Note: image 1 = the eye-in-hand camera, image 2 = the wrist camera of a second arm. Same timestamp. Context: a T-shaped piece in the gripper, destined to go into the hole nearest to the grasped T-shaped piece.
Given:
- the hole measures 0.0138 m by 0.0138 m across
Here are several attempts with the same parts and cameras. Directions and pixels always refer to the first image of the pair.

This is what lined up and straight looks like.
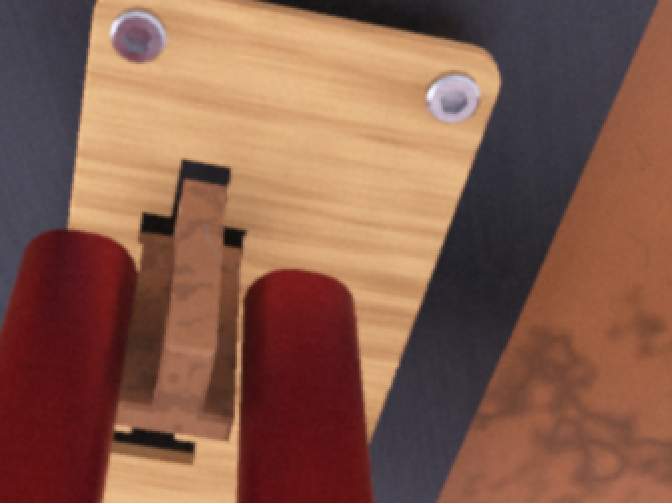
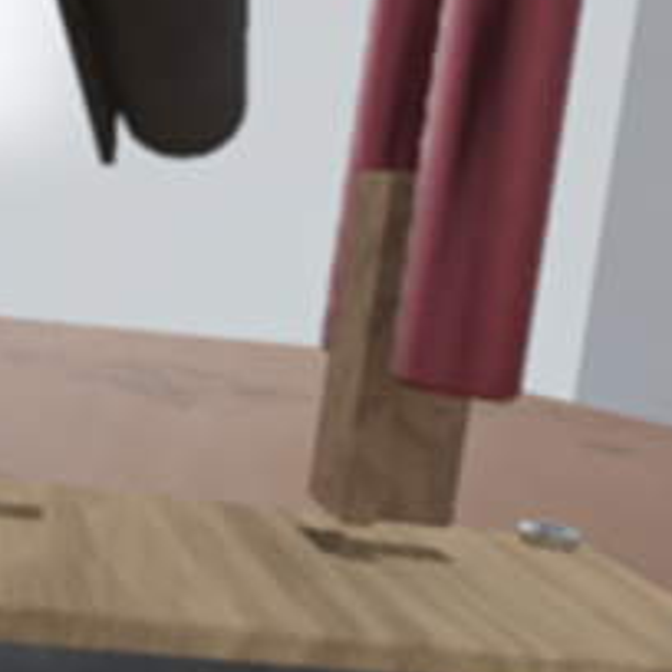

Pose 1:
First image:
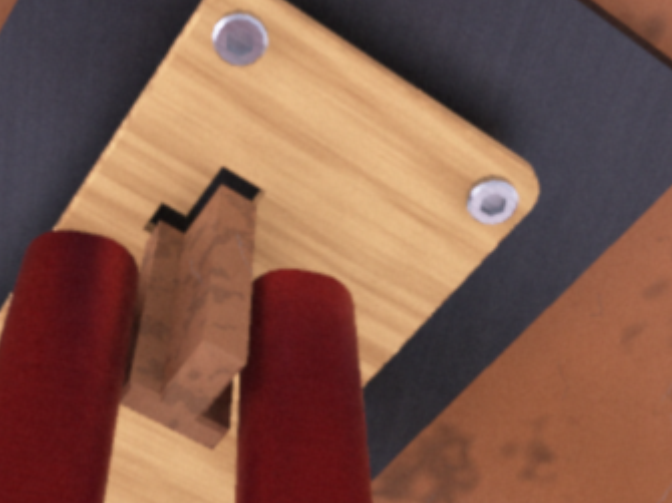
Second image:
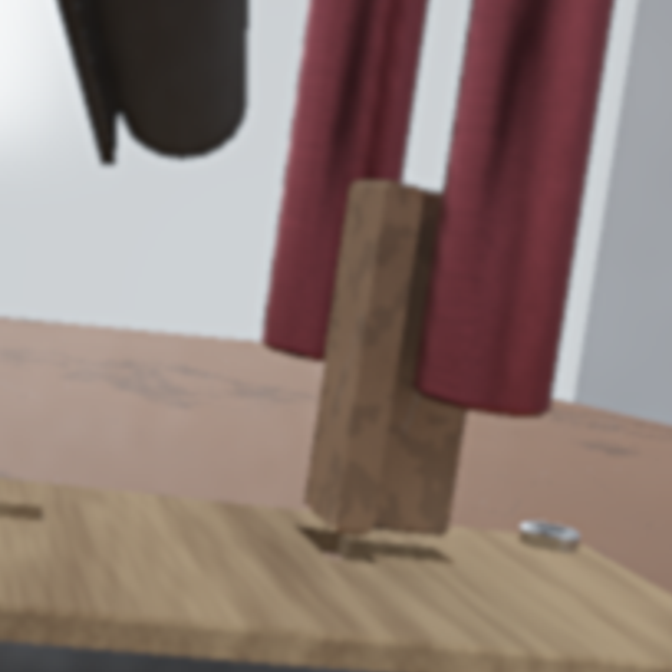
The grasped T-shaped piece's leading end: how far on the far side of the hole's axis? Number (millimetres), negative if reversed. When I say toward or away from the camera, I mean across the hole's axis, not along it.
0
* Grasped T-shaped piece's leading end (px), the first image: (213, 227)
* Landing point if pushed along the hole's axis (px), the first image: (214, 219)

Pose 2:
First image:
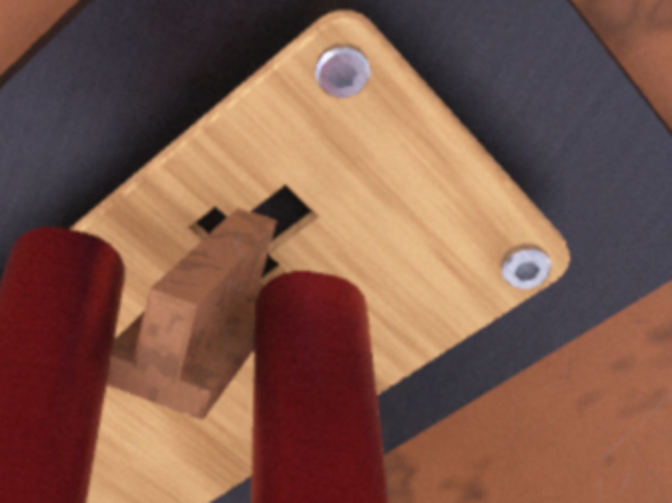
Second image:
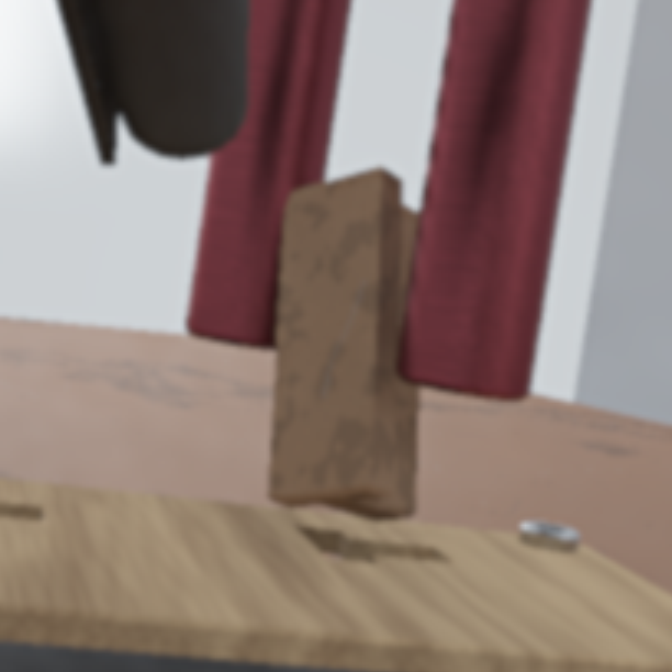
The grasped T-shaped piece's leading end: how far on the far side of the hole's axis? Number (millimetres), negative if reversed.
2
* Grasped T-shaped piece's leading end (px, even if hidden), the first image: (246, 257)
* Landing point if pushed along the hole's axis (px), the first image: (247, 241)
